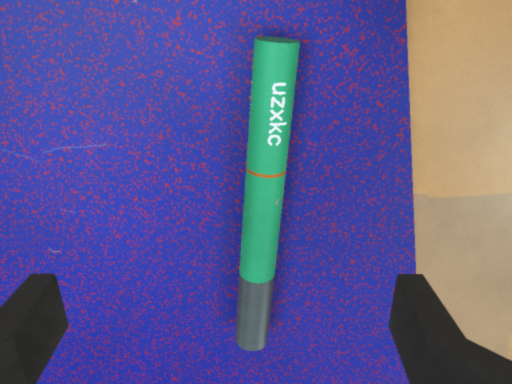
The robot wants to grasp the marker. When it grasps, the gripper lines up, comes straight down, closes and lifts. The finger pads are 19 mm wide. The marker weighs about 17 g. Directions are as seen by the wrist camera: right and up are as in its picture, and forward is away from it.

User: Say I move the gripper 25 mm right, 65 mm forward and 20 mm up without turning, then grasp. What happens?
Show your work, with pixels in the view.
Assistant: Open fingertips: [190, 215] and [404, 215]
Their height above the table: 8 mm
Way in: clear.
The fingers overlap it by 8 mm from their tips.
Width at the pads: 15 mm
Once gripped, the pads press on it head-on.
Weight: about 17 g
Center of mass: [262, 214], 1 mm horizontally from the middle of where it's gripped
The pads can hold that.
Answer: It's held firmly, and lifts cleanly.

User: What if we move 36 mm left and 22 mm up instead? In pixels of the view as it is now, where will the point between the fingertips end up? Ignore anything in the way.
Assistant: [94, 221]

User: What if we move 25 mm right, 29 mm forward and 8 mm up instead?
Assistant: [306, 255]

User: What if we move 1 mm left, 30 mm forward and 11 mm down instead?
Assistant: [228, 311]
